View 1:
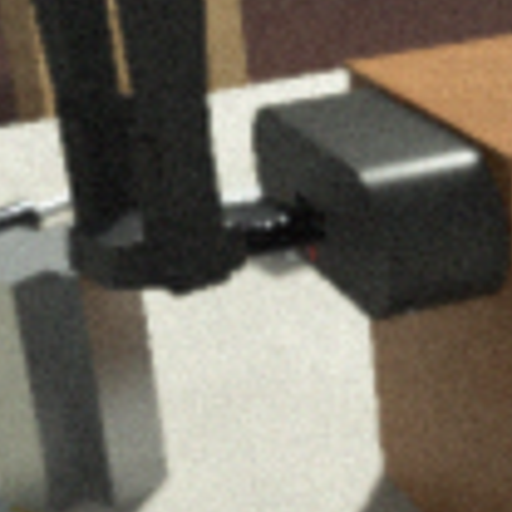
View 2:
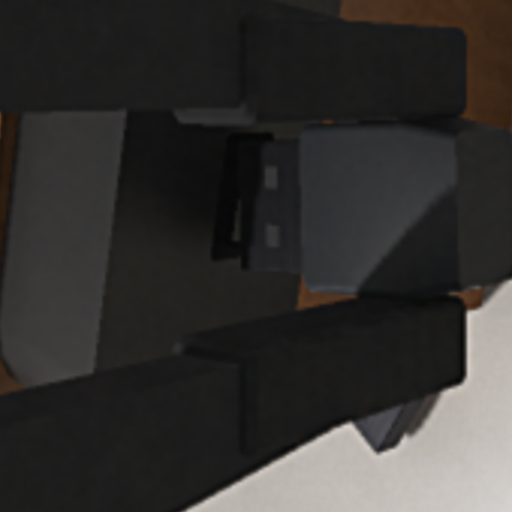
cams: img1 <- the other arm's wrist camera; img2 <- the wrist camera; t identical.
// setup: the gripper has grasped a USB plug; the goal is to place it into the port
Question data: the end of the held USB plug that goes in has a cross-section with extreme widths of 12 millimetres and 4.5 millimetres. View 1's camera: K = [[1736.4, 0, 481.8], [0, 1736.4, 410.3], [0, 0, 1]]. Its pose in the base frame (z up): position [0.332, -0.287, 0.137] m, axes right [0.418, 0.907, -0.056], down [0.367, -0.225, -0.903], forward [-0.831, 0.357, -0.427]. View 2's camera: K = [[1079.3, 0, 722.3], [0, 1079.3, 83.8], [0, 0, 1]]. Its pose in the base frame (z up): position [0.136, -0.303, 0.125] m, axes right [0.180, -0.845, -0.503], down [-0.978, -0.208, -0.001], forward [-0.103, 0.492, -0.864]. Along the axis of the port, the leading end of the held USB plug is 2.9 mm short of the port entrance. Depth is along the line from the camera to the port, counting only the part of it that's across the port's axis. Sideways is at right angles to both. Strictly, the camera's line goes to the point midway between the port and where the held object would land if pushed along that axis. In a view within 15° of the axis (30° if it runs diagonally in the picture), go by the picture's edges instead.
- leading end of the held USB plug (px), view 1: (291, 220)
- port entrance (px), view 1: (310, 217)
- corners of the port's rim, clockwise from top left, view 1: (294, 188), (324, 212), (327, 247), (297, 222)
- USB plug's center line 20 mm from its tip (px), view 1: (167, 243)
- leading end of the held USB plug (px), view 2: (259, 204)
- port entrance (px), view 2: (242, 195)
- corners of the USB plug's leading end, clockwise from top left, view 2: (236, 142), (279, 140), (282, 264), (239, 270)
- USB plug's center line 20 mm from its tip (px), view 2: (392, 205)
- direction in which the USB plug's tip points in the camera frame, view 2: [-0.81, 0.06, 0.58]
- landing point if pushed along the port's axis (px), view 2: (240, 196)
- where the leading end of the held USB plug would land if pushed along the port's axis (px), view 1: (310, 216)

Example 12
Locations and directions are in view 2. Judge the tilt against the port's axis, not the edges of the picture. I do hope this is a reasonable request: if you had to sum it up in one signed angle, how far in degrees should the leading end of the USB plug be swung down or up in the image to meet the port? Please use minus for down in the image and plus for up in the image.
+11.6°

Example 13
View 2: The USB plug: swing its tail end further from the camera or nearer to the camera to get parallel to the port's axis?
further

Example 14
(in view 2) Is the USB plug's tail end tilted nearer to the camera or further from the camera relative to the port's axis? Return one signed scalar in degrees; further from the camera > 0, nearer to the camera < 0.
-11.4

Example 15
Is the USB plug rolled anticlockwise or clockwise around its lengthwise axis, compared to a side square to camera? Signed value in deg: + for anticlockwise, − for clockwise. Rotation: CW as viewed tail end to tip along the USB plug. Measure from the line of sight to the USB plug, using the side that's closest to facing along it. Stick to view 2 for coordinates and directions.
+5.4

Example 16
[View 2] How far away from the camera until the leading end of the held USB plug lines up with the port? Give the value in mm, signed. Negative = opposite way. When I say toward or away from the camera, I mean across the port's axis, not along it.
+0.2

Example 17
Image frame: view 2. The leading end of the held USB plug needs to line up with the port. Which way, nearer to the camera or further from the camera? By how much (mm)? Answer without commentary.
further, 0.2 mm
